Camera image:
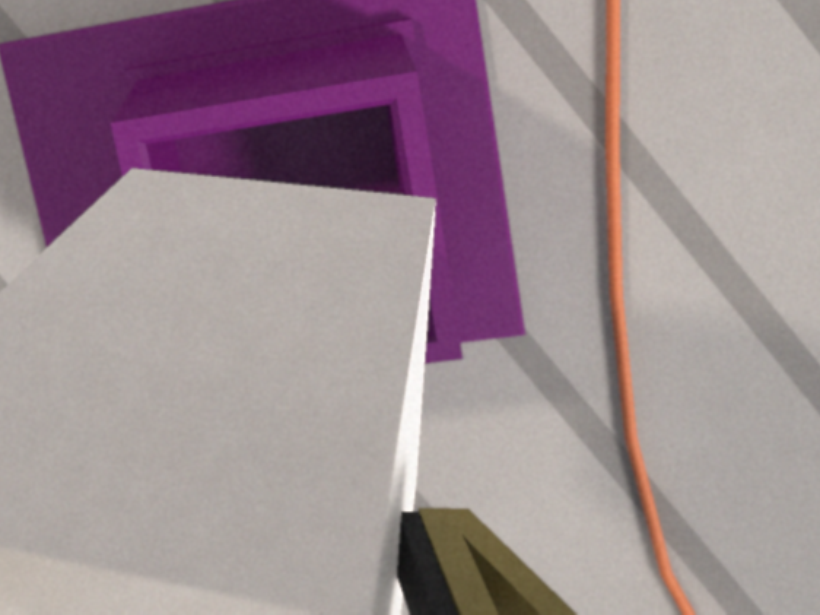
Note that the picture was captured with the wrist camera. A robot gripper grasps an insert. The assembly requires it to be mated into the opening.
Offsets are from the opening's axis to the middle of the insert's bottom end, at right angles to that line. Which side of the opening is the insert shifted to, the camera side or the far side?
The camera side, 4.4 mm.
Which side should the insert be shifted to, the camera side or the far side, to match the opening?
The far side, 4.4 mm.
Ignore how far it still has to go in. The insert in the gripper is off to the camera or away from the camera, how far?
To the camera, 4.4 mm.
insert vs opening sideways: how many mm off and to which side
1.3 mm, left
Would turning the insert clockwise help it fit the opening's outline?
No.
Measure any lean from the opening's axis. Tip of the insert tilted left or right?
Right
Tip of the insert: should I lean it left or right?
Left.
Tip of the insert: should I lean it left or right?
Left.
